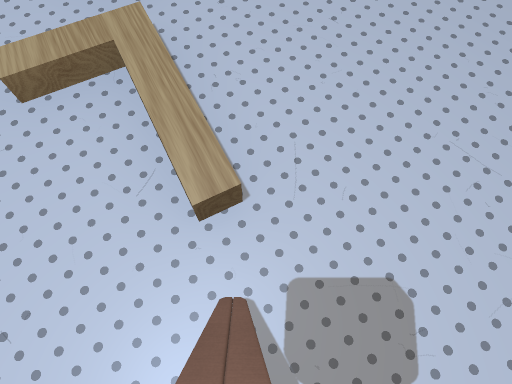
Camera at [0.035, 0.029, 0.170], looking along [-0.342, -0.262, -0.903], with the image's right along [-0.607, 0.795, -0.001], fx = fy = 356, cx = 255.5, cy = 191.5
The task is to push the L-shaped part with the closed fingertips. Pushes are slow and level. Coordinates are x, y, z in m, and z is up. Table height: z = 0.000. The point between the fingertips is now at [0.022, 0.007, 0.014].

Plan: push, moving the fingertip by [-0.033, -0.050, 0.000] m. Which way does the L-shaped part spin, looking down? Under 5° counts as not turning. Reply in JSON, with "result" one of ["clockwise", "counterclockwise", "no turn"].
{"result": "no turn"}

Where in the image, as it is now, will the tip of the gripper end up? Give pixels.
[196, 182]
